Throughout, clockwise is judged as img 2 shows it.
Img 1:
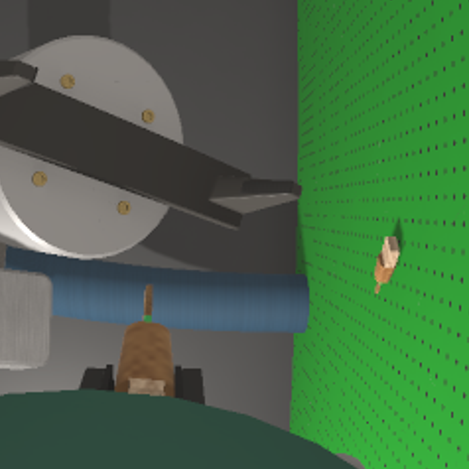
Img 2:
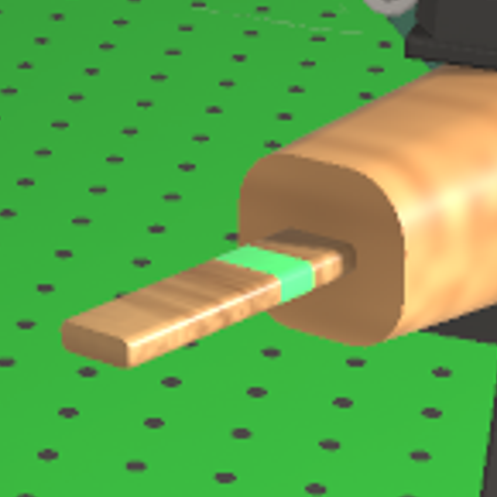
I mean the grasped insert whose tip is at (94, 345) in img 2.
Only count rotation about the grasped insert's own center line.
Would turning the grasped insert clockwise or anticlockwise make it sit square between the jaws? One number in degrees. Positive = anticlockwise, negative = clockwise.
-7
